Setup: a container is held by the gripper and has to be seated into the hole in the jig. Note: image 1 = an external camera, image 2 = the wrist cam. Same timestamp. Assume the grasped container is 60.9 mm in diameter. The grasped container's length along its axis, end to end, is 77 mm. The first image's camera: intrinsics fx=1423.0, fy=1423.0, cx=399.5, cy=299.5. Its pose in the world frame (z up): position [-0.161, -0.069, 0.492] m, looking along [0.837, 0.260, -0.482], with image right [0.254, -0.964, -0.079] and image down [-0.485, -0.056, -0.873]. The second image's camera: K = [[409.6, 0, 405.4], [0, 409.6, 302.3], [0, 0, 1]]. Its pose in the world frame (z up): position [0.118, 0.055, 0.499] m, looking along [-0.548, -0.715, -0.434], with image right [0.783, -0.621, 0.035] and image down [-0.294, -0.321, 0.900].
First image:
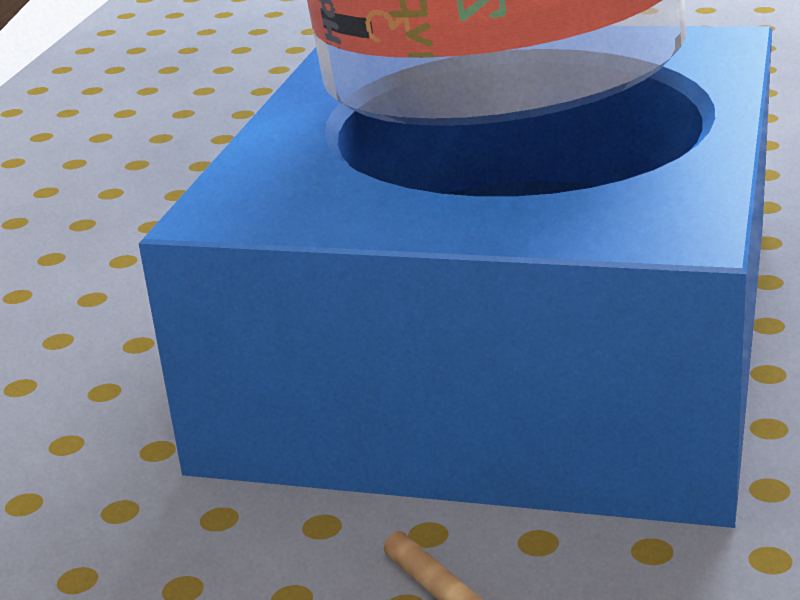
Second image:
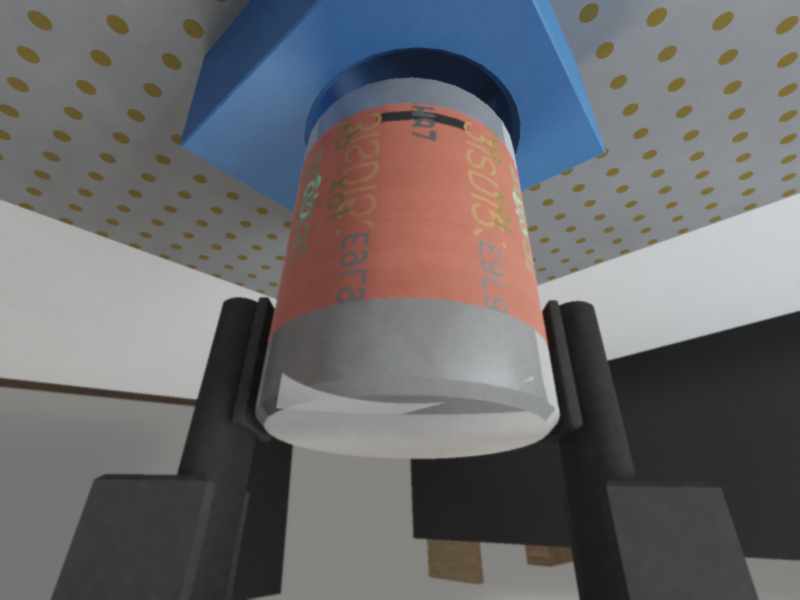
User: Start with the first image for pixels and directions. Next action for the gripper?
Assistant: Swing the container's rear end 5 degrees right, pivoting on its leading end. Move the container 0.0019 m right. Then guide it straight in.
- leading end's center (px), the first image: (503, 61)
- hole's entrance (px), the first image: (517, 114)
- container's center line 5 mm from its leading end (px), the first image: (499, 32)
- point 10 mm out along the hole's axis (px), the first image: (515, 58)
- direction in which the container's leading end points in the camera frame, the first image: [0.16, 0.88, 0.45]
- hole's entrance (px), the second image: (412, 152)
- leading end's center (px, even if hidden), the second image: (409, 172)
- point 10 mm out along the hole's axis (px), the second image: (413, 176)
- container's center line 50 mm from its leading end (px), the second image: (407, 319)
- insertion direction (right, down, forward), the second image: [-0.03, -0.90, 0.43]
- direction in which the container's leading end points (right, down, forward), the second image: [0.01, -0.87, 0.50]
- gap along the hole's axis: 0.0095 m
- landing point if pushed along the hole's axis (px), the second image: (408, 148)
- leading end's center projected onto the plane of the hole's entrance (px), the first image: (506, 114)
